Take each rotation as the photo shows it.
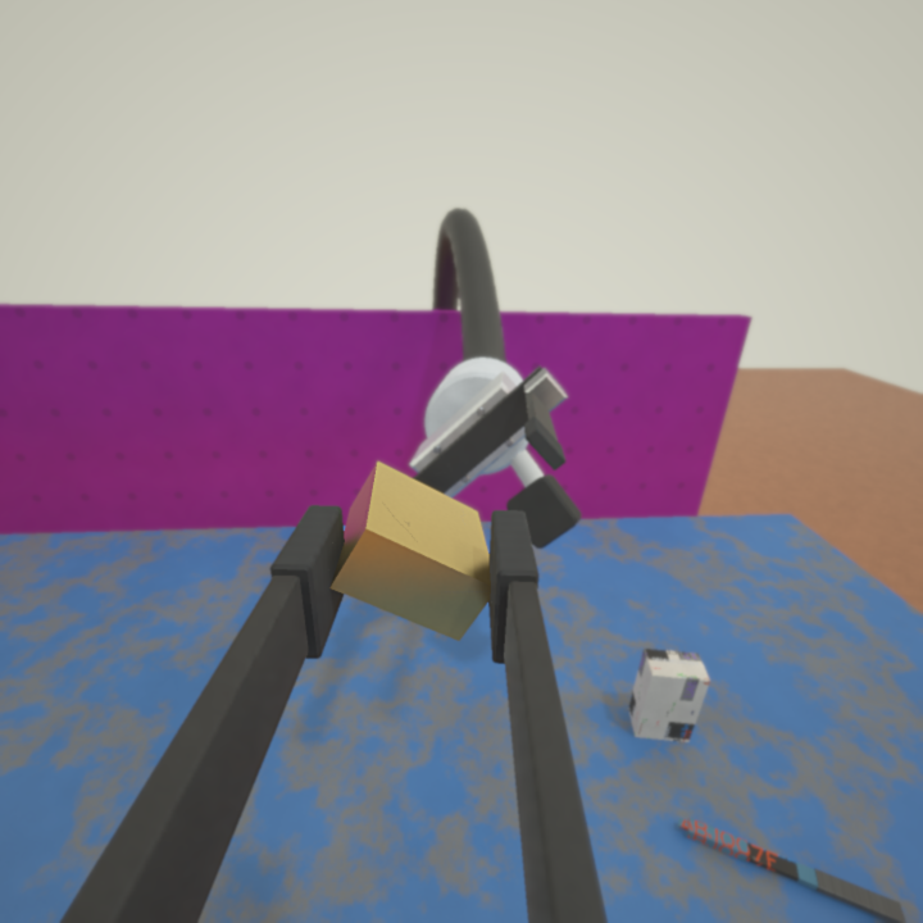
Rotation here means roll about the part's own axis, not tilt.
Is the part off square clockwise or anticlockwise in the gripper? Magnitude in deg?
clockwise, 30°
